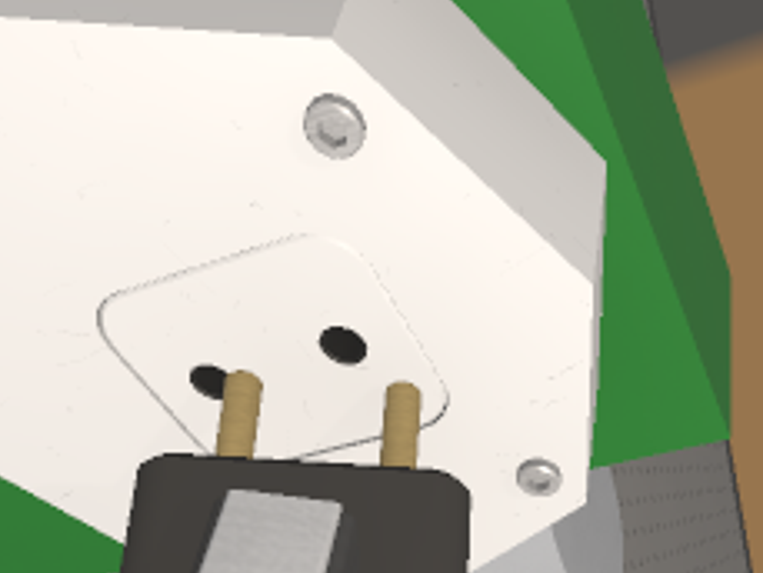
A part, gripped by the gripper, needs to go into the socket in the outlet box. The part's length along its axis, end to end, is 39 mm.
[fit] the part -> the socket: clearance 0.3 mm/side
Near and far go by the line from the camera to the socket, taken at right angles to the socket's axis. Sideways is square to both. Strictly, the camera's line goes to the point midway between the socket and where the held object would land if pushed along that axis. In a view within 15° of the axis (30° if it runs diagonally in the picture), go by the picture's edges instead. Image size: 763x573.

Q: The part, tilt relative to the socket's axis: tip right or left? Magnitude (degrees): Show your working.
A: Tip at [324, 384]
10 mm back along its center line: [317, 454]
If it were straight, that would be at [307, 443]
The difference has a component of 12.5 px right
At about 8.88 px/mm, that's 12.5 / 8.88 = 1.4 mm
Its rear end leans asin(1.4 / 10) = 8° that way, so its tip points left
Answer: 8° left
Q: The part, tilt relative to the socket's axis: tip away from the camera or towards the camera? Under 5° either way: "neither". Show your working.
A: Tip at [324, 384]
10 mm back along its center line: [317, 454]
If it were straight, that would be at [307, 443]
The difference has a component of 8.5 px away from the camera
At about 5.73 px/mm, that's 8.5 / 5.73 = 1.5 mm
Its rear end leans asin(1.5 / 10) = 9° that way, so its tip points towards the camera
Answer: towards
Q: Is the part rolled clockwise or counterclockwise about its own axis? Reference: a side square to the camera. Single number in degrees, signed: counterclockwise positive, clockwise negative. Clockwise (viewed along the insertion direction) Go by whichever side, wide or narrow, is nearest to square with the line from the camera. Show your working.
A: Across its tip, its midline runs from [227, 377] to [421, 390]
Square to the camera, that would run from [225, 367] to [420, 400]
So it's rolled about 10° counterclockwise
Answer: 10
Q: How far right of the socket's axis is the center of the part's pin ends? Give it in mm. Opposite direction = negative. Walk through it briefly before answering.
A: Tip at [324, 384], socket at [276, 364]
Gap along the axis ≈ 2.3 mm
Pushed straight in, it lands at [328, 371]
Its miss has a component of 51.8 px right
Scale that way ≈ 8.6 px/mm
Offset = 51.8 / 8.6 = 6.0 mm
Answer: 6.0
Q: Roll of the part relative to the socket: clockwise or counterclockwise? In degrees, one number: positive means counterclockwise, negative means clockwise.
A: -27
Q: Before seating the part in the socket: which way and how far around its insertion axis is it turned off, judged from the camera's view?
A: clockwise 27°
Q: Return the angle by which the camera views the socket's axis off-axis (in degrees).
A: 45
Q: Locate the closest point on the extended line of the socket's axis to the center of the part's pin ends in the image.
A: [272, 377]
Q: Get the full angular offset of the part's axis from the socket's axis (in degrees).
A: 12
